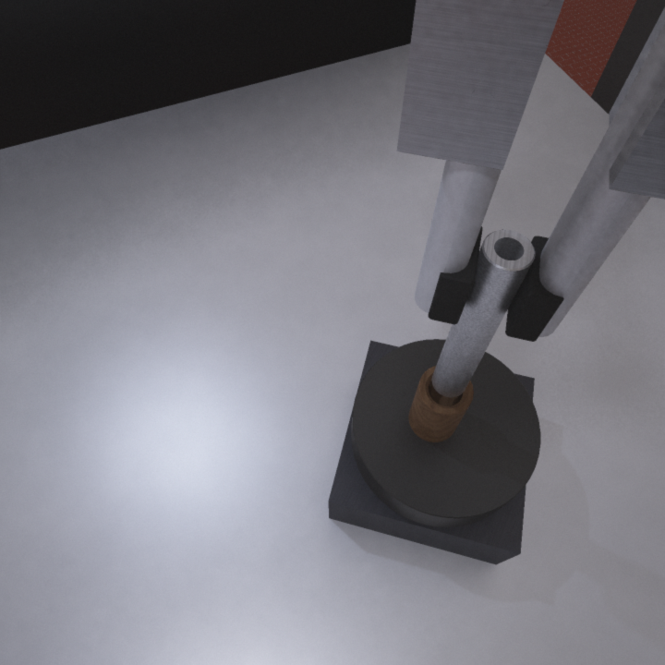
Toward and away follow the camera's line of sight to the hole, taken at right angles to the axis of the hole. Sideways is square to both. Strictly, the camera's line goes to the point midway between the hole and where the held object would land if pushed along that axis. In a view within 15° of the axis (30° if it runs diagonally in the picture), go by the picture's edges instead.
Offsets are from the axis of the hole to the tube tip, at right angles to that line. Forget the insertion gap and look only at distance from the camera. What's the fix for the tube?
Move it toward the camera.
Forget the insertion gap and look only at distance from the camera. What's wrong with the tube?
Too far from the camera.
